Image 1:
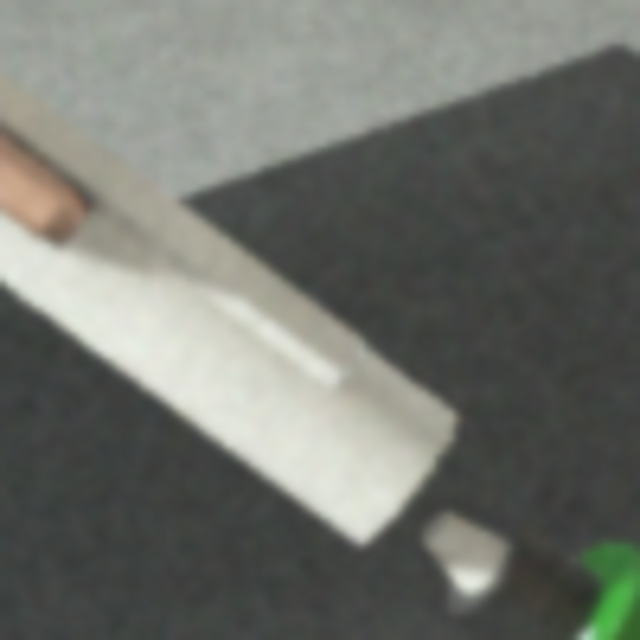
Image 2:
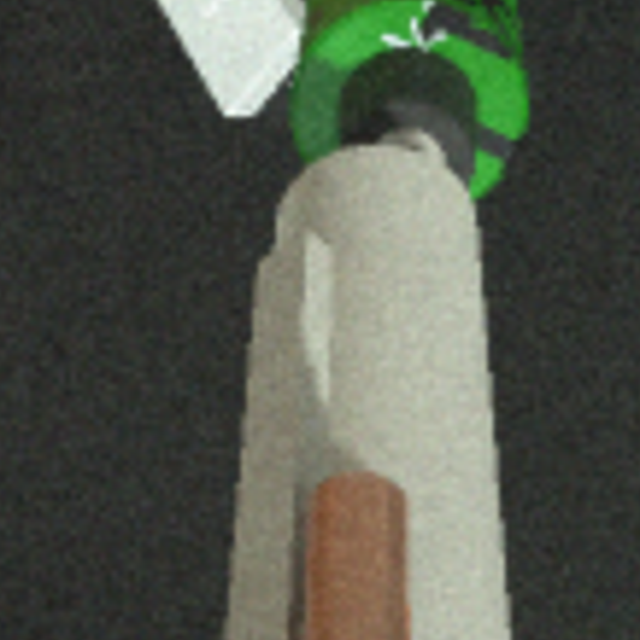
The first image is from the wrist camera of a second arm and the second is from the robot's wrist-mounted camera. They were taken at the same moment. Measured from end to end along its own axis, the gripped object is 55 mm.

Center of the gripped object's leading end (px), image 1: (409, 480)
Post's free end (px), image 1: (434, 528)
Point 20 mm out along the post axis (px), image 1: (267, 399)
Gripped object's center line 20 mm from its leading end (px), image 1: (233, 350)
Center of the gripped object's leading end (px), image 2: (376, 225)
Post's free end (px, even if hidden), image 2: (405, 202)
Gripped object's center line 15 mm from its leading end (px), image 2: (377, 368)
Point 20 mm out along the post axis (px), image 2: (401, 346)
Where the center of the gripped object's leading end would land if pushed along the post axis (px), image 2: (378, 193)
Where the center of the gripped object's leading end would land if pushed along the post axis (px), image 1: (450, 512)

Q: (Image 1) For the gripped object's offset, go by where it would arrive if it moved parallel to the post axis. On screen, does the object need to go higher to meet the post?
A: No

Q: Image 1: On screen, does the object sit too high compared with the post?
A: Yes

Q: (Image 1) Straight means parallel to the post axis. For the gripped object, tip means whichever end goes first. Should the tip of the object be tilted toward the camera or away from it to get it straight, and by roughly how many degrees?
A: Away from the camera, 9°

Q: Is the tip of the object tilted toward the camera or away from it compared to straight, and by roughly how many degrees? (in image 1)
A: Toward the camera, 9°

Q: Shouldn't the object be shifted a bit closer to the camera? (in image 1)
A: No

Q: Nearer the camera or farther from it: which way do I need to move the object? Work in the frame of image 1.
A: Farther from it.
